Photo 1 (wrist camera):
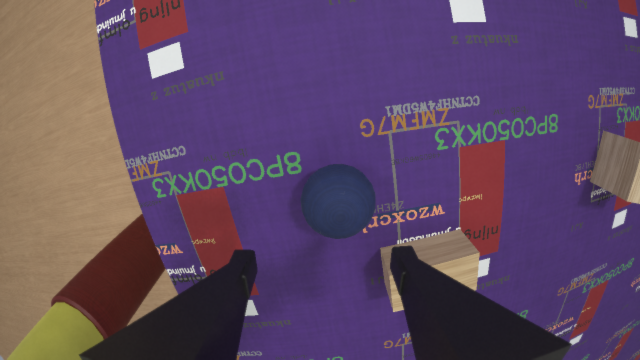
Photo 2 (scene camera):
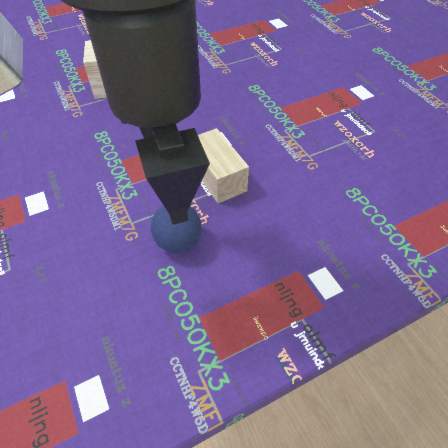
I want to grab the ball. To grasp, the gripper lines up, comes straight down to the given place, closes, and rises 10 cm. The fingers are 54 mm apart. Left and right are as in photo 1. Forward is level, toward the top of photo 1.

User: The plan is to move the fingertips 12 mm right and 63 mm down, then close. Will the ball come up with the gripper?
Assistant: Yes.

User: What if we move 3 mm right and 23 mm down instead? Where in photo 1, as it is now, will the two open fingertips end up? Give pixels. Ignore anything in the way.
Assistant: [271, 233] and [386, 230]

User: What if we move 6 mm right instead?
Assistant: [271, 261] and [404, 257]
